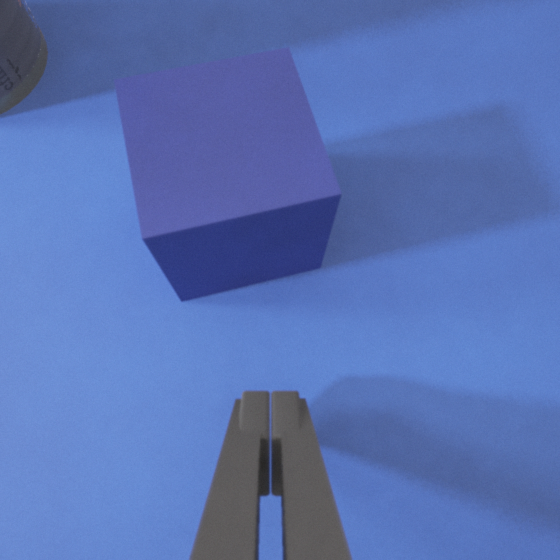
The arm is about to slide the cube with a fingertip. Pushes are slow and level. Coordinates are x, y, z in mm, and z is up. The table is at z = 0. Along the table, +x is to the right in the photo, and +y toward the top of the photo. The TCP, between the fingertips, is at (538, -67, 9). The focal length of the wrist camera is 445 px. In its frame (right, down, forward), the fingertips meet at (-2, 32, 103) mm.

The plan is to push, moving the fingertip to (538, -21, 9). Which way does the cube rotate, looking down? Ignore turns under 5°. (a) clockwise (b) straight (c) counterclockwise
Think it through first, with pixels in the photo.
The push goes from (270, 417) to (273, 238).
In the photo, it goes mostly up.
The center of mass is at (230, 185). Projected to the push's height, it's at (233, 207).
The push's line passes right of the center of mass.
Pushing up, right of the center of mass, turns it counterclockwise.
Answer: c
